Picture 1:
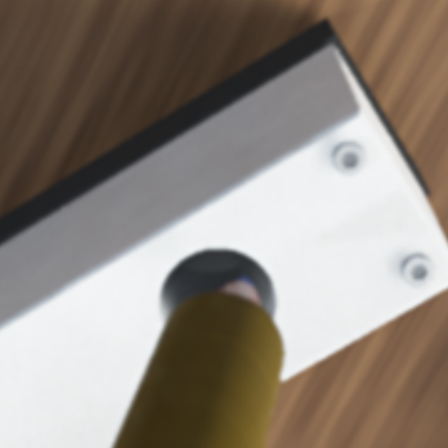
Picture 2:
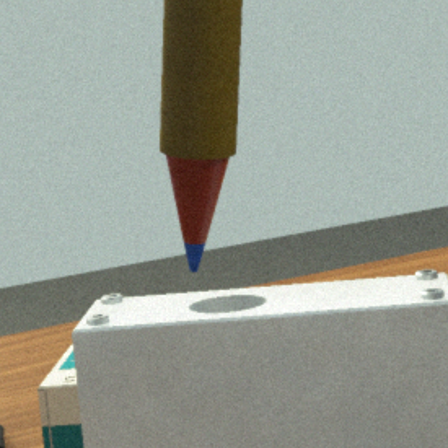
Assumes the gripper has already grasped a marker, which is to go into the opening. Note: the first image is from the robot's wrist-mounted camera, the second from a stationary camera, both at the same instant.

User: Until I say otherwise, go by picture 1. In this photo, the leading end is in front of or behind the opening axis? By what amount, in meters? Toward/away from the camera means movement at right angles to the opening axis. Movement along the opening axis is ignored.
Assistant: 0.007 m in front
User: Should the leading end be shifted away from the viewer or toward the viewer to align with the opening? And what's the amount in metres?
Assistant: 0.007 m away
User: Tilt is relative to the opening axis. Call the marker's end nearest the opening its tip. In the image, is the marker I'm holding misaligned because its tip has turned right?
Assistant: Yes
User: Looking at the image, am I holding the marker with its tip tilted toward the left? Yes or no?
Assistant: No
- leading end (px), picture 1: (244, 281)
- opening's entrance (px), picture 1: (217, 303)
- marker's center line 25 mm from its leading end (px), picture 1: (225, 340)
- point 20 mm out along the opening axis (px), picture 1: (222, 349)
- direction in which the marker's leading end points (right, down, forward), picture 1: [0.18, -0.35, 0.92]
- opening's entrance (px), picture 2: (227, 303)
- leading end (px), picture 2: (193, 270)
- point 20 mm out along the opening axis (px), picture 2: (220, 223)
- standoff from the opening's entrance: 0.010 m
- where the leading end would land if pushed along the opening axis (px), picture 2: (197, 309)
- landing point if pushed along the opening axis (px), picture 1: (241, 261)
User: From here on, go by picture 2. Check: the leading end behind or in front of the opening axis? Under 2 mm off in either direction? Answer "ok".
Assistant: in front
